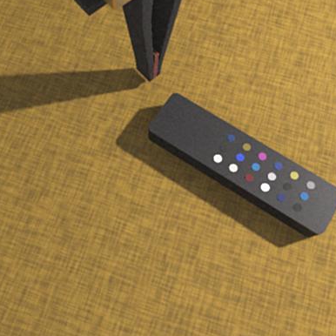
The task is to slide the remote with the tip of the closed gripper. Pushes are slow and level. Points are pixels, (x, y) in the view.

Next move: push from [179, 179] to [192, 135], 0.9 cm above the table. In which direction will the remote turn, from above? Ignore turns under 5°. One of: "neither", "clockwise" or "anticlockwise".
clockwise

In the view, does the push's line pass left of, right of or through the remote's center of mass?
Left of it

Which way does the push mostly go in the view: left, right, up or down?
up
